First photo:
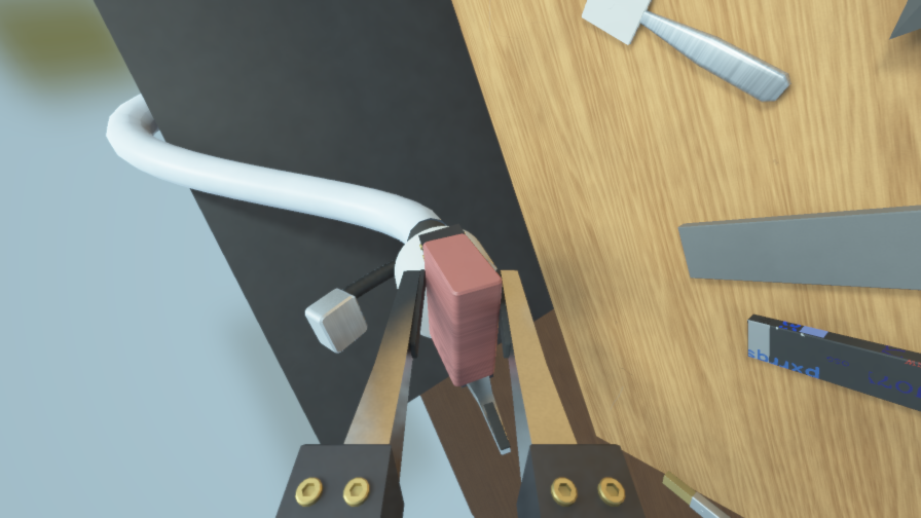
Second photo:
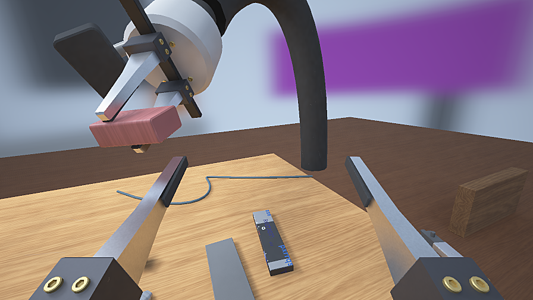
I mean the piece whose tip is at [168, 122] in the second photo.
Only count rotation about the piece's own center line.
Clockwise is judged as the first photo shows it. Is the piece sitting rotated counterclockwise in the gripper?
yes
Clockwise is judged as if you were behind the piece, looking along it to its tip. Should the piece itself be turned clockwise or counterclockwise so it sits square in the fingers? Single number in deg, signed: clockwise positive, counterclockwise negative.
23
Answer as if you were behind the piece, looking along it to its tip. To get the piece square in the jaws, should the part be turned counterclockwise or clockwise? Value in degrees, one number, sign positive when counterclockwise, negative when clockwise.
-23
